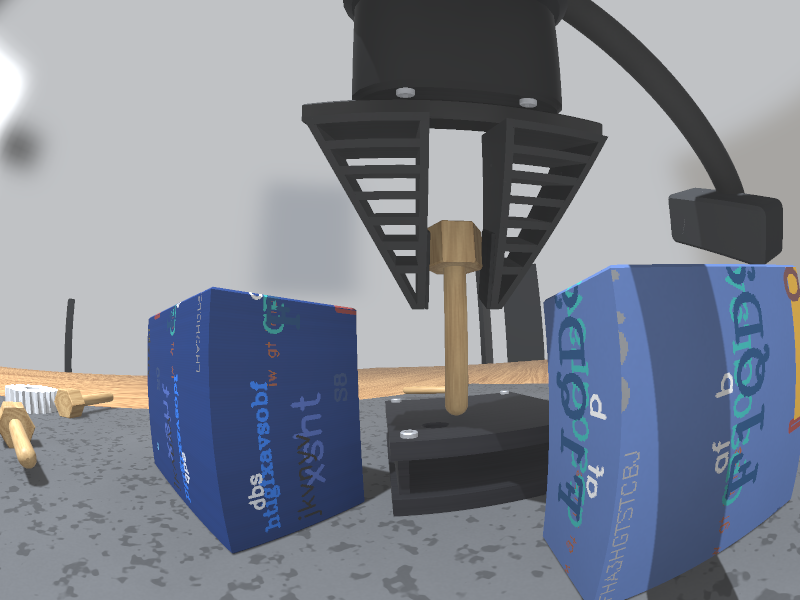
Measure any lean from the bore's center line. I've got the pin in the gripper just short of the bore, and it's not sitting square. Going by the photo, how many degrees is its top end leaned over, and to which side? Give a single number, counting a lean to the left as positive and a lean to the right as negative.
-2°
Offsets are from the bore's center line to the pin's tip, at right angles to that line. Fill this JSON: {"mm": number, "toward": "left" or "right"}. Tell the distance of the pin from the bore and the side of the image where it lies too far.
{"mm": 6.8, "toward": "right"}
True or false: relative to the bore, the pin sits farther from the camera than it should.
True
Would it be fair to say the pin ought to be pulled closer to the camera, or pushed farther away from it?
pulled
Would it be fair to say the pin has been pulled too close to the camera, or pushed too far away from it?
pushed
